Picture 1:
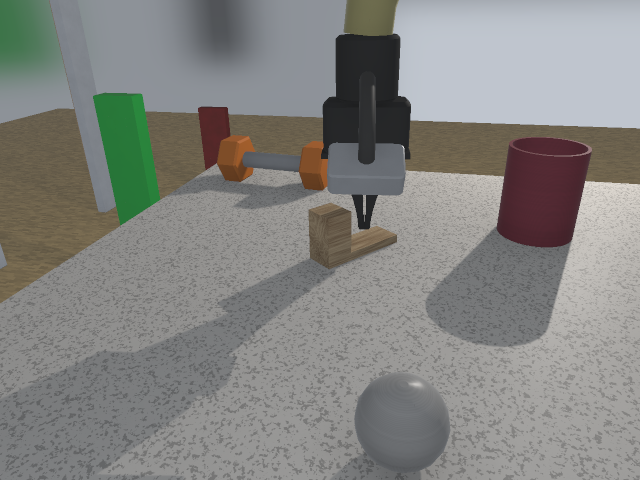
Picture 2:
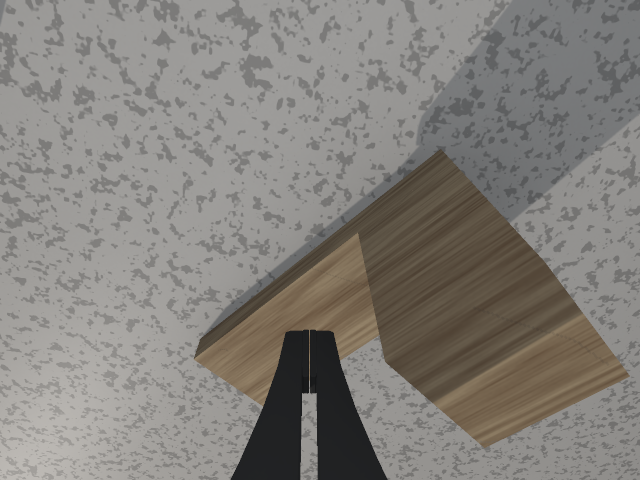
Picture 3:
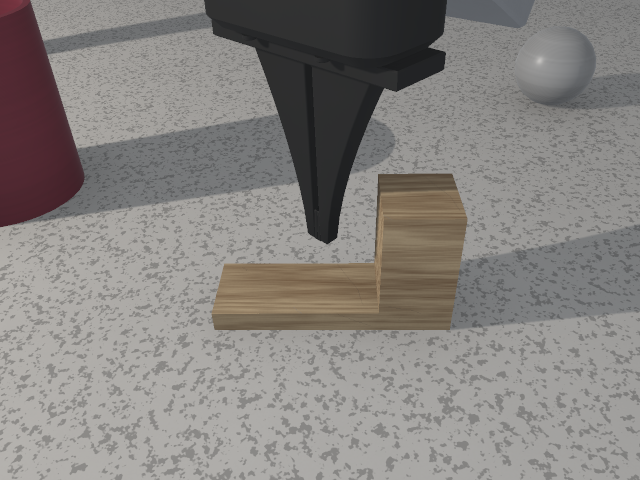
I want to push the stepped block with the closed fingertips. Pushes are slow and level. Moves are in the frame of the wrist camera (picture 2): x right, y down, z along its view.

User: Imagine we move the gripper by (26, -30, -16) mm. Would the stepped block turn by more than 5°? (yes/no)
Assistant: yes
